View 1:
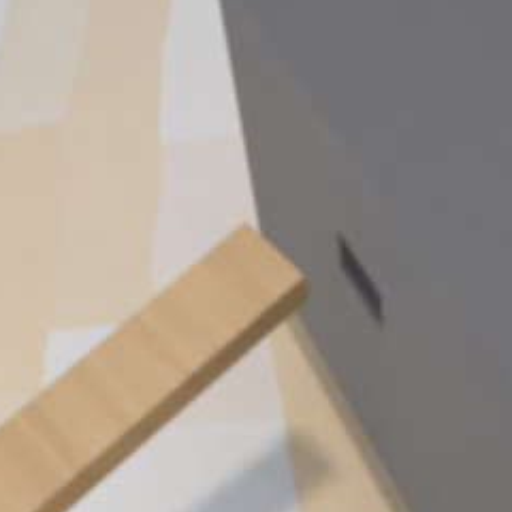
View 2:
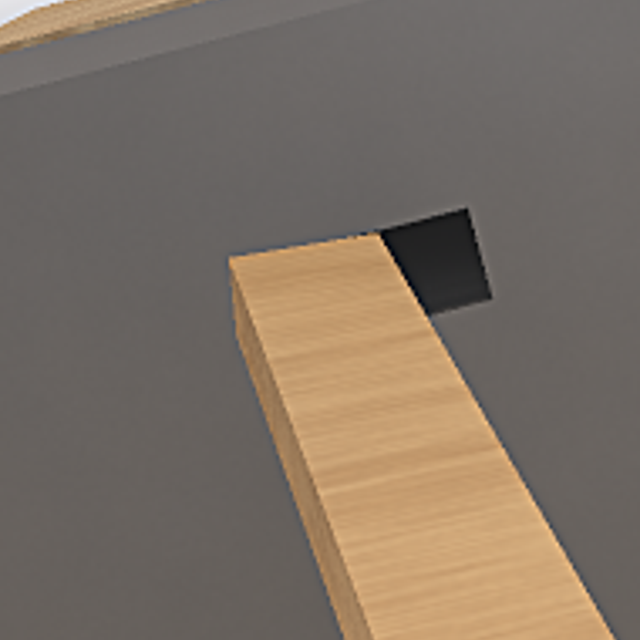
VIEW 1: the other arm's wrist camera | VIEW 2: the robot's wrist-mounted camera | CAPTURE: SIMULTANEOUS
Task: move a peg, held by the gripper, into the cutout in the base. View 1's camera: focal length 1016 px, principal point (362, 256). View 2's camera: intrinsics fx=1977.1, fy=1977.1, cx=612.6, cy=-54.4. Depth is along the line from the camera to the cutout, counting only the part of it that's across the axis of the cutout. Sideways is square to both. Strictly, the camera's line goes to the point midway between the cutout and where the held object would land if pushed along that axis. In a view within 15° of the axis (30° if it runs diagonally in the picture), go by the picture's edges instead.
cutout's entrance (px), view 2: (402, 273)
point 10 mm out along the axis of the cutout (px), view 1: (293, 308)
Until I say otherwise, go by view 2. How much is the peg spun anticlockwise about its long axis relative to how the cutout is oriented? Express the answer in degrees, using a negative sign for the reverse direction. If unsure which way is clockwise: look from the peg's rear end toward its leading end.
-11
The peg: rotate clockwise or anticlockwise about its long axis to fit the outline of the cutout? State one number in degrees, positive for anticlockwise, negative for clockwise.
+11
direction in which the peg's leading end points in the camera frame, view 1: [0.73, -0.64, 0.25]
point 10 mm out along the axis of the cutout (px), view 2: (392, 307)
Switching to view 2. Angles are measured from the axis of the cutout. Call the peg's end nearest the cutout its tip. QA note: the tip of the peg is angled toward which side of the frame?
Left
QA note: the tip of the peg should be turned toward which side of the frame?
Right
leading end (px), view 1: (278, 259)
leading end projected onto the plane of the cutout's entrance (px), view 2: (322, 254)
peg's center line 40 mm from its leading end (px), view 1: (40, 463)
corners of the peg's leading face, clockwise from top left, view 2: (228, 258), (377, 233), (383, 308), (236, 335)
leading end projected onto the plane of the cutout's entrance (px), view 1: (339, 235)
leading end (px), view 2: (307, 284)
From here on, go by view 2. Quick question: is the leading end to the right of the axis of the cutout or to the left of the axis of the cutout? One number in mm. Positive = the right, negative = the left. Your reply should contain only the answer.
-7.0
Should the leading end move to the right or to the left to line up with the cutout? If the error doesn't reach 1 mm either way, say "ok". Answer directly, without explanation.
right
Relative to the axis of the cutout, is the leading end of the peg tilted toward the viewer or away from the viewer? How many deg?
toward, 1°
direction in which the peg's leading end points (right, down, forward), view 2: [-0.32, -0.23, 0.92]
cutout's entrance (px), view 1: (360, 281)
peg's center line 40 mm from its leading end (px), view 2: (424, 535)
